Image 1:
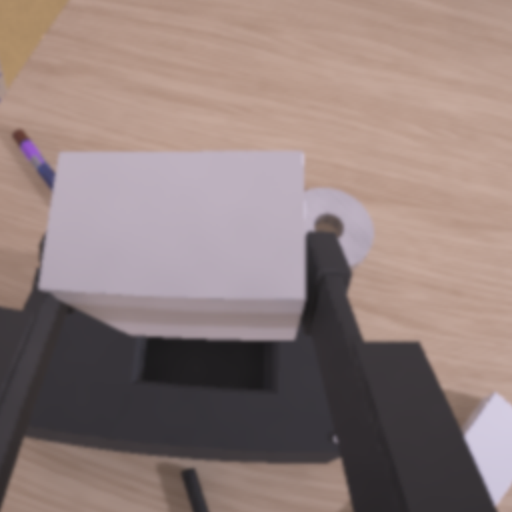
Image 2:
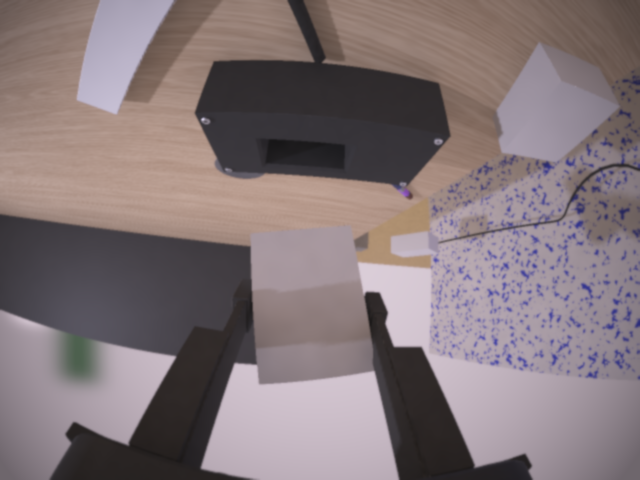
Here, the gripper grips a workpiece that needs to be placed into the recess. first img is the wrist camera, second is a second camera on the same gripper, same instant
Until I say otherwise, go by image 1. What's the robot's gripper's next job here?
Tilt the workpiece's back end 7.8° to the right and 14.2° away from the viewer, pivoting on its leading end. Move the workpiece 1.6 mm to the right and 1.5 mm toward the viewer. Then push it straight in.
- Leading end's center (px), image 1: (212, 292)
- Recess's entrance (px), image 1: (207, 347)
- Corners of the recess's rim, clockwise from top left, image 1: (145, 306), (274, 316), (273, 389), (136, 379)
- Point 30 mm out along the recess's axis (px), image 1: (212, 322)
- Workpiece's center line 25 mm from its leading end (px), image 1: (203, 275)
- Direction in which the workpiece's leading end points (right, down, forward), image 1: [0.11, 0.46, 0.88]
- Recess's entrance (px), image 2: (305, 156)
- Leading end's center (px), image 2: (301, 242)
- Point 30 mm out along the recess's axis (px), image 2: (301, 201)
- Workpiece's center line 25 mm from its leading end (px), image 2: (305, 283)
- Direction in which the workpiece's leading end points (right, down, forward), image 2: [-0.12, -0.89, 0.44]
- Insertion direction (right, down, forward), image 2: [0.06, -0.97, 0.23]
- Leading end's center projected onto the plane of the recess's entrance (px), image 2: (307, 158)
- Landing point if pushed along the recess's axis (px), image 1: (204, 344)
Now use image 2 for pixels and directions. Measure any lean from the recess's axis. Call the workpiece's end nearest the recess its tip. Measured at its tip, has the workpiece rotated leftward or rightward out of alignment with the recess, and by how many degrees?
Leftward, 9.0°
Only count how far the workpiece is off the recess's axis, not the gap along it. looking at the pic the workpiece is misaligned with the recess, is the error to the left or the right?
to the right
